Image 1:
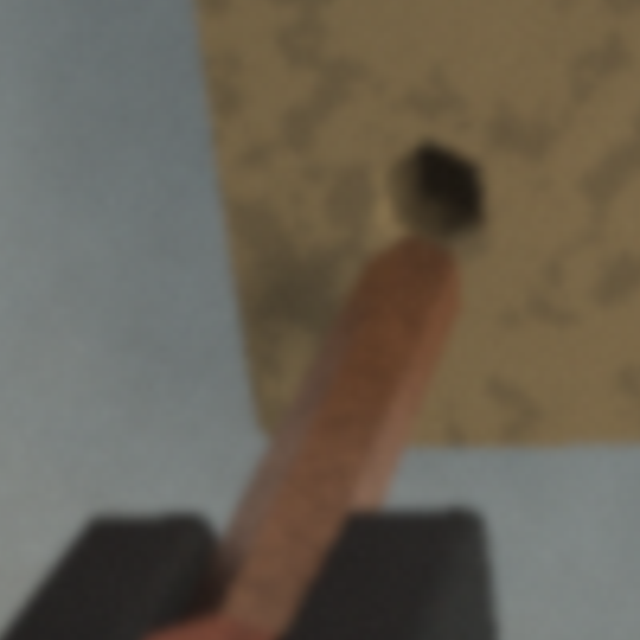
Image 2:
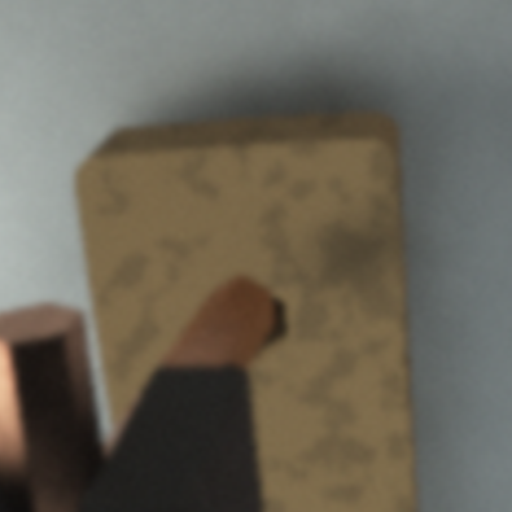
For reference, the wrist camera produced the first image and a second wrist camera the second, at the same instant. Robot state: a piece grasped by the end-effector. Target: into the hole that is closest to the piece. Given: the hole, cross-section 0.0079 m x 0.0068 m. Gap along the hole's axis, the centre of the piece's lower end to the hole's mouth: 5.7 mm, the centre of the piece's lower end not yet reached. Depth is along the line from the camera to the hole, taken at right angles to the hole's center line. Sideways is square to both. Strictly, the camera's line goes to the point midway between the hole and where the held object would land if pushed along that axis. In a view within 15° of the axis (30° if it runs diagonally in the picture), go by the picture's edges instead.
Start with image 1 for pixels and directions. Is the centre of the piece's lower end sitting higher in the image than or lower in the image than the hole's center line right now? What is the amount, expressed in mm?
4.2 mm lower

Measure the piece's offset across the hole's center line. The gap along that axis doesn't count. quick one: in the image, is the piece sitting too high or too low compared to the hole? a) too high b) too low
b

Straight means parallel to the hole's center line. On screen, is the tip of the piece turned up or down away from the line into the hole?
up

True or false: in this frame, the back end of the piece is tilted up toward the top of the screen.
False
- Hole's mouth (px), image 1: (430, 196)
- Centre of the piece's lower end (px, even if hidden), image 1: (416, 279)
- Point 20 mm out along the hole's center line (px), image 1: (347, 295)
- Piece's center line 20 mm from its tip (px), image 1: (357, 403)
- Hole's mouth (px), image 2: (255, 321)
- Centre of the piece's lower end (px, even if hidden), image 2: (244, 305)
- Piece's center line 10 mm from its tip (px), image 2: (221, 340)
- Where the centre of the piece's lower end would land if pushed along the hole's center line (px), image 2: (251, 285)
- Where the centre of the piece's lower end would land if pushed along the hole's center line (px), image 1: (437, 251)

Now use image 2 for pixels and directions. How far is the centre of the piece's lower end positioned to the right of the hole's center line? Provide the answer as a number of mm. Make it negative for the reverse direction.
-1.8

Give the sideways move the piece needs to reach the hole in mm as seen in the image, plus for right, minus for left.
+1.8 mm
